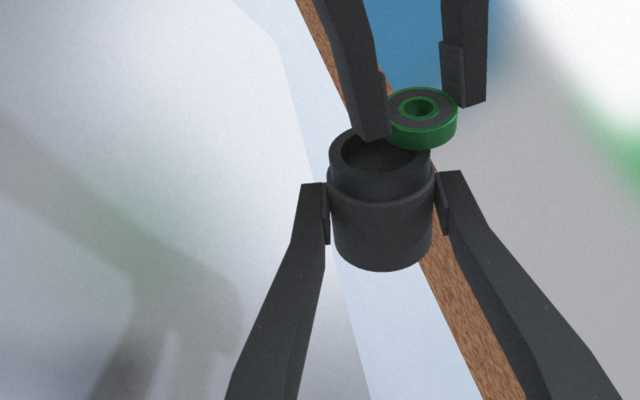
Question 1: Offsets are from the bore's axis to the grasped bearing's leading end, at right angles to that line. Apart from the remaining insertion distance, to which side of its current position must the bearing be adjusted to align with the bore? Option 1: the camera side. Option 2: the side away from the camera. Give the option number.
1
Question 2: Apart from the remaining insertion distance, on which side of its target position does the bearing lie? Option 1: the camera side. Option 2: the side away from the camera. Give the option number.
2
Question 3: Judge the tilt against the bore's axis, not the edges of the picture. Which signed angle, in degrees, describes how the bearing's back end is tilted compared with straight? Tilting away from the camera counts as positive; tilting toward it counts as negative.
-5°
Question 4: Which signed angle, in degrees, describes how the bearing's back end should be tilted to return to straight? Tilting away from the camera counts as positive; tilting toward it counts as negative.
+5°
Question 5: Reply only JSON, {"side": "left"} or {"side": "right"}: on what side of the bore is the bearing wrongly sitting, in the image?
{"side": "right"}
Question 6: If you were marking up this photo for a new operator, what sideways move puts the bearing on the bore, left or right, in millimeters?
Left, 12.1 mm
